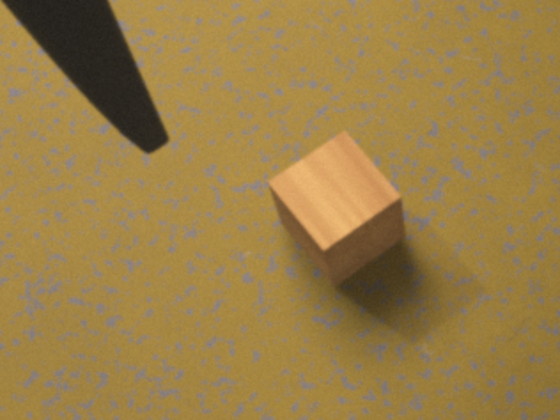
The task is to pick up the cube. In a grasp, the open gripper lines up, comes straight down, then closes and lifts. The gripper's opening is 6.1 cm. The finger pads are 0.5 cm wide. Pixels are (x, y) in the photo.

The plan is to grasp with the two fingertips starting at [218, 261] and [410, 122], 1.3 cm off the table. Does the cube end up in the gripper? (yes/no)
yes
